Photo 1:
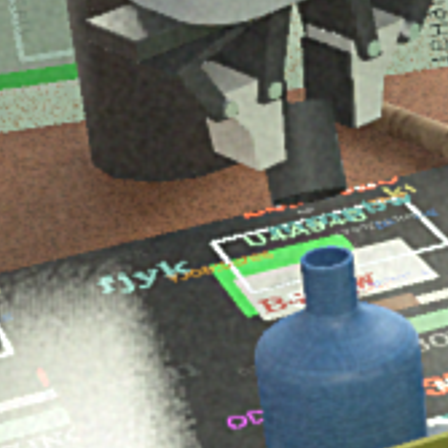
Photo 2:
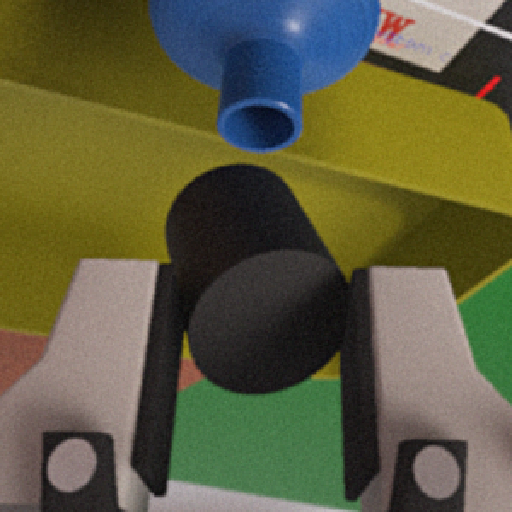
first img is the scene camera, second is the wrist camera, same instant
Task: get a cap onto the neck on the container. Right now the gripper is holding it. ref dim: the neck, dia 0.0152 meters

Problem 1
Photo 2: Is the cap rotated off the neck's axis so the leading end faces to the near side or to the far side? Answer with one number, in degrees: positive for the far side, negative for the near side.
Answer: 29

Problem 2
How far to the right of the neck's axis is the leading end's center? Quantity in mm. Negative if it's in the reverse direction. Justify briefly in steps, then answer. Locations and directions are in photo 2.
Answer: Leading end at (232, 224), neck at (259, 127)
Gap along the axis ≈ 19.7 mm
Pushed straight on, it lands at (240, 127)
Its miss has a component of 19.3 px left
Scale that way ≈ 5.63 px/mm
Offset = 19.3 / 5.63 = 3.4 mm
So: -3.4

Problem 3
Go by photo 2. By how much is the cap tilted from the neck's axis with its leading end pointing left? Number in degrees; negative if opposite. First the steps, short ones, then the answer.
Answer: Leading end at (232, 224)
20 mm back along its center line: (264, 301)
If it were straight, that would be at (223, 350)
The difference has a component of 37.5 px right
At about 7.43 px/mm, that's 37.5 / 7.43 = 5.0 mm
Its back end leans asin(5.0 / 20) = 14° that way, so its leading end points left
So: 14
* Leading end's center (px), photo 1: (310, 197)
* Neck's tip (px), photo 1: (326, 257)
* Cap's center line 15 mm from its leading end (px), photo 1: (299, 144)
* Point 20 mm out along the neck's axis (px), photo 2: (254, 226)
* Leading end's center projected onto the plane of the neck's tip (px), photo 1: (317, 261)

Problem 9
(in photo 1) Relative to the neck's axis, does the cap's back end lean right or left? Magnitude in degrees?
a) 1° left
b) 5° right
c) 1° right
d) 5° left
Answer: d

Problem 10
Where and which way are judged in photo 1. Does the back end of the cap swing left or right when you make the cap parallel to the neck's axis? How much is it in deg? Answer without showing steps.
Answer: 5° right
